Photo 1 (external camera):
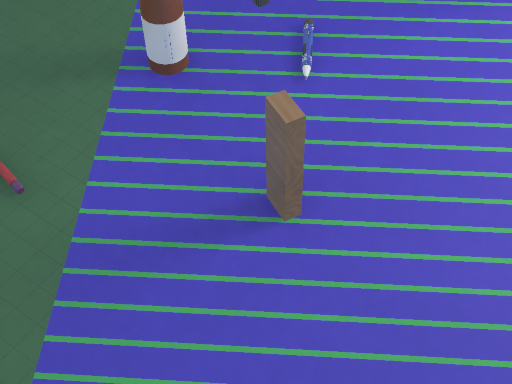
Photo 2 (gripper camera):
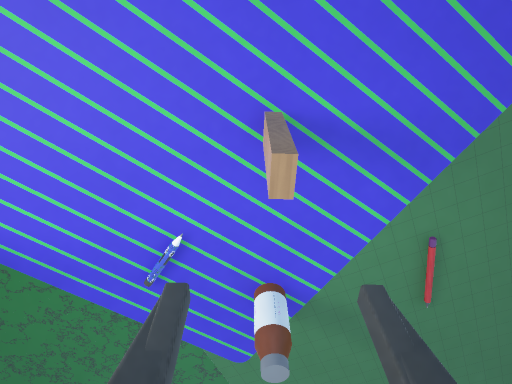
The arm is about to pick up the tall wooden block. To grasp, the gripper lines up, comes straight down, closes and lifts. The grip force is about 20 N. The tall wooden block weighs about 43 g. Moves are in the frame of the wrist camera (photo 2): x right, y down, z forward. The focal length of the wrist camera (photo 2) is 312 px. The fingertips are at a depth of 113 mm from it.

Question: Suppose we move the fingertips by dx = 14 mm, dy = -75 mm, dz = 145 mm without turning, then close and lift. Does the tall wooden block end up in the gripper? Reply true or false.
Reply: true
